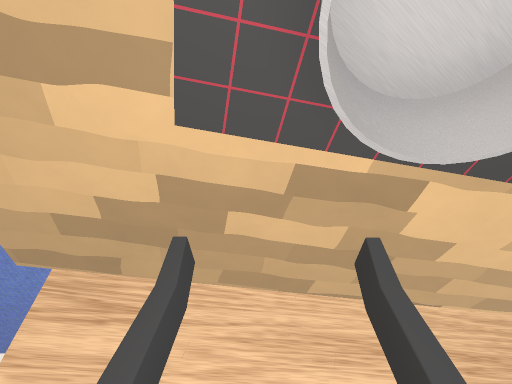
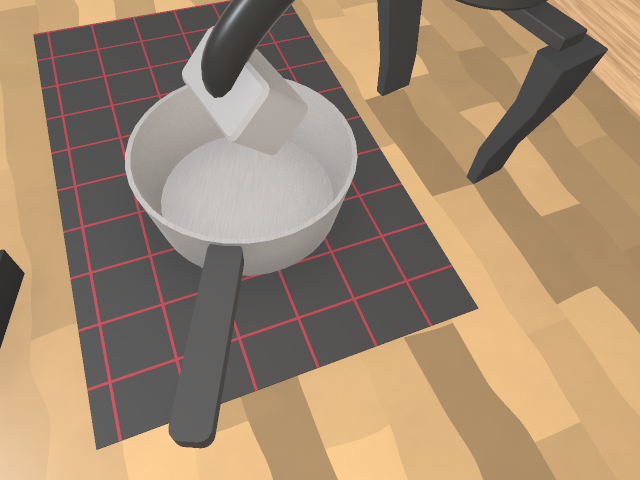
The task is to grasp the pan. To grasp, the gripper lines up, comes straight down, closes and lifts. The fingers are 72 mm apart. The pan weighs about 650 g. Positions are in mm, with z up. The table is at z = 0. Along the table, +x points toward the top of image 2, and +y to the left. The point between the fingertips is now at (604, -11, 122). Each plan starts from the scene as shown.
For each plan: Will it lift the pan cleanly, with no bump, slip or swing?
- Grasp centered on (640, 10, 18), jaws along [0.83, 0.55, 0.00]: No
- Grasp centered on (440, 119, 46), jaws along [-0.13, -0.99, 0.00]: No
